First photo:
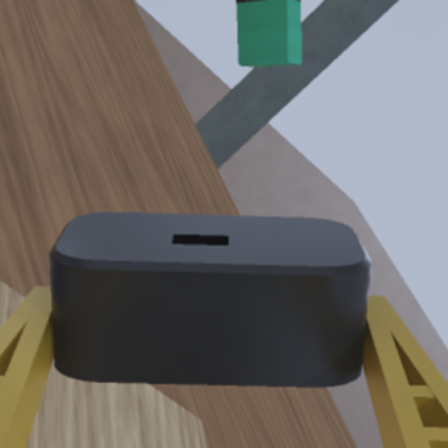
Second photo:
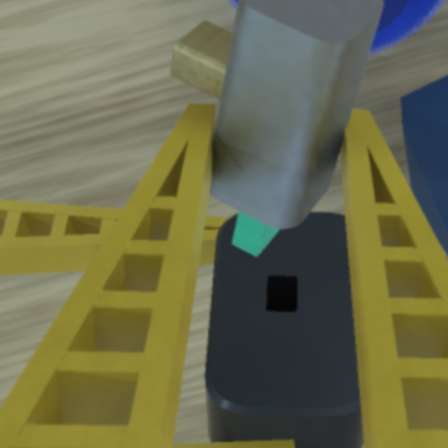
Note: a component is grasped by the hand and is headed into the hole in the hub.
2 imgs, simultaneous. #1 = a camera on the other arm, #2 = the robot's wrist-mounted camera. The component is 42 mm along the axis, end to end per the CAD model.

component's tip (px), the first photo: [270, 65]
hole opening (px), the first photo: [200, 239]
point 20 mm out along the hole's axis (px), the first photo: [203, 92]
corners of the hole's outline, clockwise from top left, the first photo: [173, 233], [228, 235], [229, 245], [171, 244]
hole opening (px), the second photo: [282, 293]
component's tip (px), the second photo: [255, 237]
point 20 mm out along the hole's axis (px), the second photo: [285, 215]
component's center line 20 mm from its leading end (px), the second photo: [280, 135]
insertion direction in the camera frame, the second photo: [-0.07, 0.68, 0.73]
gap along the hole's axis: 24.1 mm
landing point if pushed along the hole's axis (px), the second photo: [254, 332]
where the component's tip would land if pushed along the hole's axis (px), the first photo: [261, 250]
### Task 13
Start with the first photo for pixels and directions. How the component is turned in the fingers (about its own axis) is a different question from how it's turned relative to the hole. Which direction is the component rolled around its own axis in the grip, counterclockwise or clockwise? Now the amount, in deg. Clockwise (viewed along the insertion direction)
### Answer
clockwise, 27°
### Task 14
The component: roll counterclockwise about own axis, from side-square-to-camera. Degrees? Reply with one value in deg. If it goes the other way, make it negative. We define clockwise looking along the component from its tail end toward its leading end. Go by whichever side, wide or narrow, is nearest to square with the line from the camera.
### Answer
-24
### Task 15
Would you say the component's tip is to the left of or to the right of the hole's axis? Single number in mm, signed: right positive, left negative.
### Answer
8.5
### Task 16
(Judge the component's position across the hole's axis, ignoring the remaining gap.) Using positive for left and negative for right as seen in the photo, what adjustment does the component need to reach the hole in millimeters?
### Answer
+8.5 mm
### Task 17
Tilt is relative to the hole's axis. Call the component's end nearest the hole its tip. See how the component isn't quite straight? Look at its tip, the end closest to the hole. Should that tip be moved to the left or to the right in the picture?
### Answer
Left
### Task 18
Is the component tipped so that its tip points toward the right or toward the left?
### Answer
Its tip points toward the right.
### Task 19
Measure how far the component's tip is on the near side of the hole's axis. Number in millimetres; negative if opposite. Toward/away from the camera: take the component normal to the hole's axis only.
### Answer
4.2
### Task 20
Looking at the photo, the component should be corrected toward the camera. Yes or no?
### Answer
No
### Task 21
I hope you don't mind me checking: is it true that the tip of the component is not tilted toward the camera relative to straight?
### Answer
No
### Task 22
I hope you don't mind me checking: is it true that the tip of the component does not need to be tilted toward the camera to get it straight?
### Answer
Yes
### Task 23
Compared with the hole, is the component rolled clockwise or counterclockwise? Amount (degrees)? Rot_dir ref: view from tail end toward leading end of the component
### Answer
clockwise, 27°
